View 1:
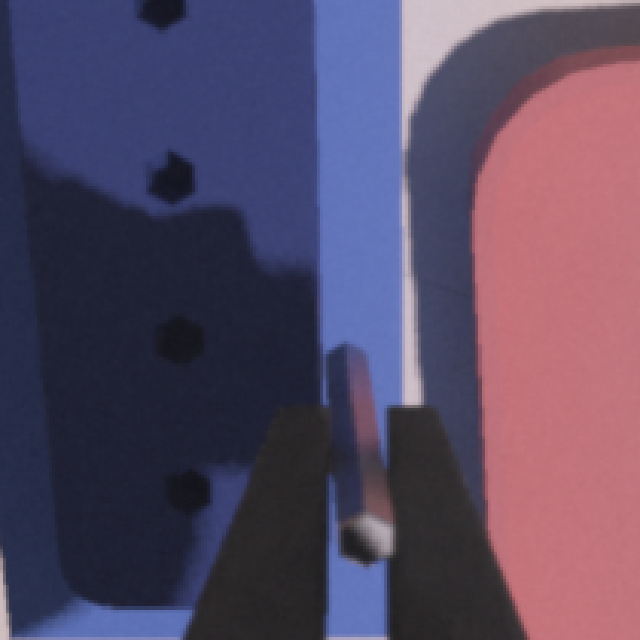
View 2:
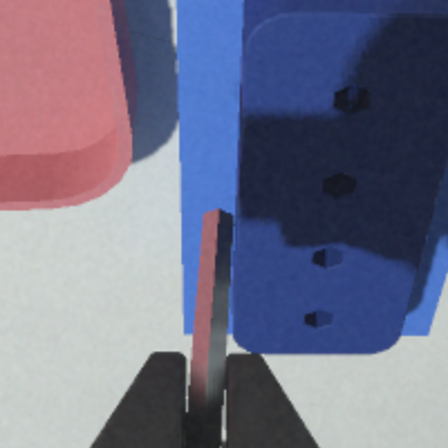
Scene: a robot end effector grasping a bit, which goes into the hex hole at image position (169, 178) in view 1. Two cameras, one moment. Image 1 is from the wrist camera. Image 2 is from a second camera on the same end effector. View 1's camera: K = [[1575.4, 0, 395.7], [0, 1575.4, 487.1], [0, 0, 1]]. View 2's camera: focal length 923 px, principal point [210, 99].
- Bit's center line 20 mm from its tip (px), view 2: [210, 333]
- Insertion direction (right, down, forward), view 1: [-0.01, -0.38, 0.92]
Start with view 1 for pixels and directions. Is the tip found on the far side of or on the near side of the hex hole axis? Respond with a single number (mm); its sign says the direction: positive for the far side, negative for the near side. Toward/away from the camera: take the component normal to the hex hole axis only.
12
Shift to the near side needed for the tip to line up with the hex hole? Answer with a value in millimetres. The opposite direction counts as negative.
12
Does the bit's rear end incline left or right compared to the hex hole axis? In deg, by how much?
3 deg right
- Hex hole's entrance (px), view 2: [328, 258]
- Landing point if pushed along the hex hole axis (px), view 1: [347, 344]
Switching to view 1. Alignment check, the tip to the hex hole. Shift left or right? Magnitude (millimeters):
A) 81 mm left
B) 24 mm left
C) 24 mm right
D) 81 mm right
B
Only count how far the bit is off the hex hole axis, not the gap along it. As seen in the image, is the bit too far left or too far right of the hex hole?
Too far right
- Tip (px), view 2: [218, 218]
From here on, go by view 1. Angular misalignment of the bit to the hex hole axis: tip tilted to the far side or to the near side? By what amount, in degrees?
1 deg to the far side
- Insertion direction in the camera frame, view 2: [0.00, -0.68, 0.73]
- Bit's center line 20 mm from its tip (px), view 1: [353, 427]
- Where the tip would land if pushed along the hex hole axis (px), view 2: [218, 183]
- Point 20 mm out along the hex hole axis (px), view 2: [340, 363]
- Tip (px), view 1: [345, 364]
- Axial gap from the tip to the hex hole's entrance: 7 mm
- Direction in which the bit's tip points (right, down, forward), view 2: [0.06, -0.68, 0.73]
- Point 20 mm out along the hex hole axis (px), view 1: [143, 220]
